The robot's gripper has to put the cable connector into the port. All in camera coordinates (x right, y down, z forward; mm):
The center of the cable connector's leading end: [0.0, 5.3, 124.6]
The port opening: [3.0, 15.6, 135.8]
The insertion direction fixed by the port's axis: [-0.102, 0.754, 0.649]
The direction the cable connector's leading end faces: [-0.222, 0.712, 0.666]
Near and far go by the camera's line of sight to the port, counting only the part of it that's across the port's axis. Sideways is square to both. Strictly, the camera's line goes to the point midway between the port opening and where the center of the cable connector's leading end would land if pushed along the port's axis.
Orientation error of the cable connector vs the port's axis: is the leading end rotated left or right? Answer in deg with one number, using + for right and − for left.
-7.2
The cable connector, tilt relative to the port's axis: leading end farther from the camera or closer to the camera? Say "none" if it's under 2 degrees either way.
none
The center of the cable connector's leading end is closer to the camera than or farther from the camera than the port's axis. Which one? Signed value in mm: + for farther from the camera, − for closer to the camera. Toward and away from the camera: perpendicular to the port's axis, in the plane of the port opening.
-2
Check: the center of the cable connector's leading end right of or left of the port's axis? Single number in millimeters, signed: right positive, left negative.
-4
